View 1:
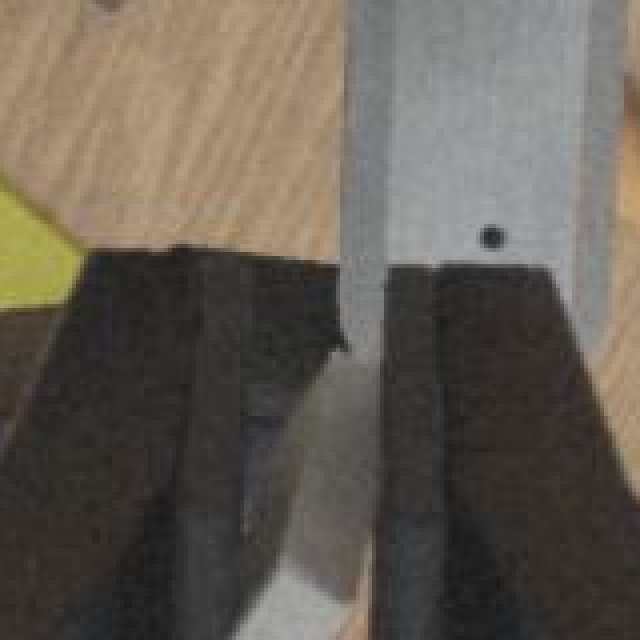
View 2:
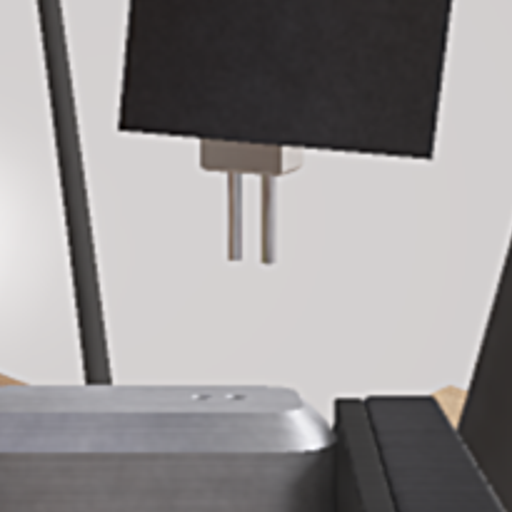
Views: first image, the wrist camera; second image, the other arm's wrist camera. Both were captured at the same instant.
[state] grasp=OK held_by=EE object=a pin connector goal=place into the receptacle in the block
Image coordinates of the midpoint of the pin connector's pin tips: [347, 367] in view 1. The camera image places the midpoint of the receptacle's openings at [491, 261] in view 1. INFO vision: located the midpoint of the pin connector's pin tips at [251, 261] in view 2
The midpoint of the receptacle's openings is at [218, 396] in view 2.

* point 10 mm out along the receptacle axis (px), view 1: [500, 330]
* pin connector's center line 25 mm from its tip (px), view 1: [291, 587]
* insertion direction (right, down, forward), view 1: [0.03, -0.22, 0.97]
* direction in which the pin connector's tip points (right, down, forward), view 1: [0.12, -0.20, 0.97]
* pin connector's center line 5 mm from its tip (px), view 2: [251, 190]
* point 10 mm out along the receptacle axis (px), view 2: [219, 262]
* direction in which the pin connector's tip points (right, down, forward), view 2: [0.01, 0.98, 0.19]
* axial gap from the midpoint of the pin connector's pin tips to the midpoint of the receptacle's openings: 11.0 mm
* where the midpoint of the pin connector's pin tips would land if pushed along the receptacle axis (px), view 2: [250, 417]
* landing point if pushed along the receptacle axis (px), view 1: [347, 288]
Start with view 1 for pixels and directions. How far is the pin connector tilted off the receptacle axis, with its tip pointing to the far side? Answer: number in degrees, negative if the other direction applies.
1
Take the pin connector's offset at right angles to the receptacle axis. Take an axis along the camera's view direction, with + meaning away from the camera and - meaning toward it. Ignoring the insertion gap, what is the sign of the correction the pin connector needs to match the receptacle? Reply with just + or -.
-
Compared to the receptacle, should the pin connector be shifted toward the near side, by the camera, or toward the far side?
Toward the near side, 1.0 mm.
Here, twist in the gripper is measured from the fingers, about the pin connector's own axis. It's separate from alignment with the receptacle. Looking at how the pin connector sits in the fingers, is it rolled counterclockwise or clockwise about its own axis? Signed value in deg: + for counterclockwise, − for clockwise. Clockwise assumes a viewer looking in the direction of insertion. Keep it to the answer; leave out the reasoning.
-29
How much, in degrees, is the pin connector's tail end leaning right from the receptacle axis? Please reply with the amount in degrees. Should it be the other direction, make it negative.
-5
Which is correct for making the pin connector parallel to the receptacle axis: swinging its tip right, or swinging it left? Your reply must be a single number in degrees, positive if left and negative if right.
5
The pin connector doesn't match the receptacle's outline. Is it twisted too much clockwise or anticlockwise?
clockwise
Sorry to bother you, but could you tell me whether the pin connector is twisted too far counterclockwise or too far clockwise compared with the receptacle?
Clockwise
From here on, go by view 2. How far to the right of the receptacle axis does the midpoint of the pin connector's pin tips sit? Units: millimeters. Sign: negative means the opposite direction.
2.3
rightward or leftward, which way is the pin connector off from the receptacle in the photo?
rightward
